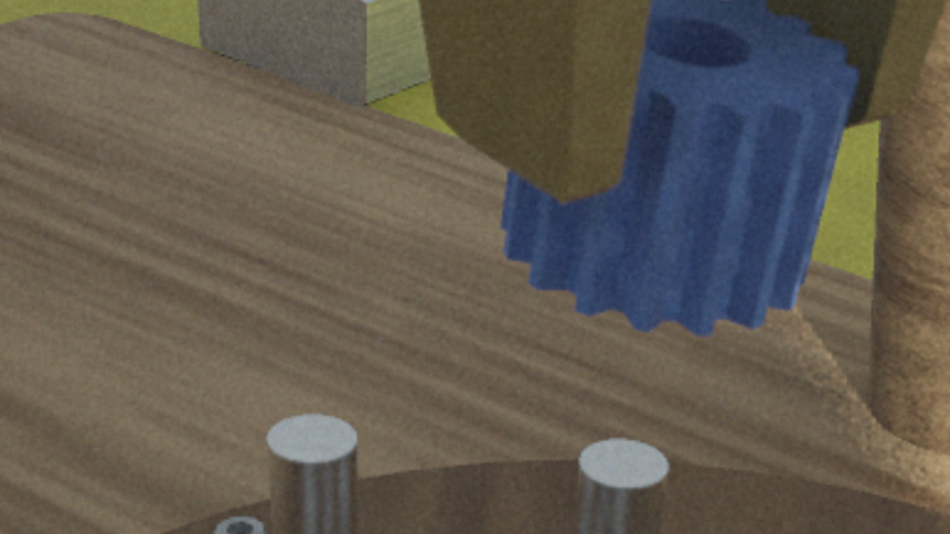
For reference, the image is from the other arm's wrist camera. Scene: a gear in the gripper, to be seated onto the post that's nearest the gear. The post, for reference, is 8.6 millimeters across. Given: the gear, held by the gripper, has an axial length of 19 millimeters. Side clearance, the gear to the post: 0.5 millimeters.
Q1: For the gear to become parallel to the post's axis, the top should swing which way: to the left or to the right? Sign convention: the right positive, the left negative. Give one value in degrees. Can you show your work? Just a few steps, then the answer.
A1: Leading end at [652, 253]
10 mm back along its center line: [673, 148]
If it were straight, that would be at [663, 145]
The difference has a component of 10.0 px to the right
At about 11.81 px/mm, that's 10.0 / 11.81 = 0.8 mm
Its top leans asin(0.8 / 10) = 5° that way, so its leading end points to the left
Final answer: -5
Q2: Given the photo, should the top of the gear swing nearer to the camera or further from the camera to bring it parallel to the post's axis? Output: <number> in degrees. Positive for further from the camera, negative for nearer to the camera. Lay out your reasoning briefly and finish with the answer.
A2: Leading end at [652, 253]
10 mm back along its center line: [673, 148]
If it were straight, that would be at [663, 145]
The difference has a component of 1.5 px nearer to the camera
At about 4.75 px/mm, that's 1.5 / 4.75 = 0.3 mm
Its top leans asin(0.3 / 10) = 2° that way, so its leading end points further from the camera
Final answer: 2
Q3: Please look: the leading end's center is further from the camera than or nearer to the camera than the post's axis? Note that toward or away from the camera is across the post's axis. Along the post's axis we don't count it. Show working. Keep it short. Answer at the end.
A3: Leading end at [652, 253], post at [623, 463]
Gap along the axis ≈ 22.6 mm
Pushed straight on, it lands at [631, 469]
Its miss has a component of 5.2 px nearer to the camera
Scale that way ≈ 5.63 px/mm
Offset = 5.2 / 5.63 = 0.9 mm
Final answer: Nearer
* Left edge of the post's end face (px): [579, 458]
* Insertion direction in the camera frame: [-0.07, 0.78, 0.63]
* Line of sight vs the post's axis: 57°
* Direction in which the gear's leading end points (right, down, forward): [-0.15, 0.75, 0.65]
